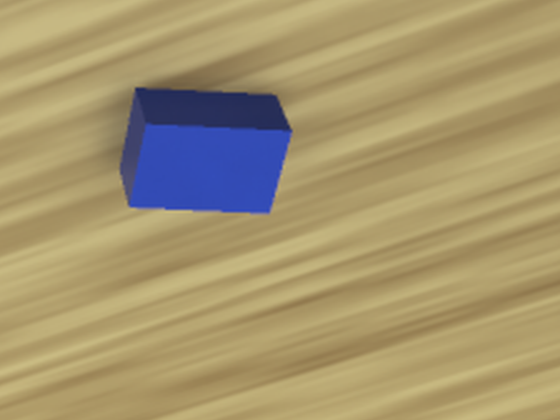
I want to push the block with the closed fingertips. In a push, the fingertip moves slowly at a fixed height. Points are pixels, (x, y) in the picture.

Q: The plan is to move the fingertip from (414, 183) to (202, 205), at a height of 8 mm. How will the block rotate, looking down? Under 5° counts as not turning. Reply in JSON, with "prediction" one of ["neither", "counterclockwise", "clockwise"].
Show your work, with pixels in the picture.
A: In the picture, it goes mostly left.
The center of mass is at (202, 150). Projected to the push's height, it's at (204, 155).
The push's line passes below the center of mass.
Pushing left, below the center of mass, turns it clockwise.
Answer: {"prediction": "clockwise"}
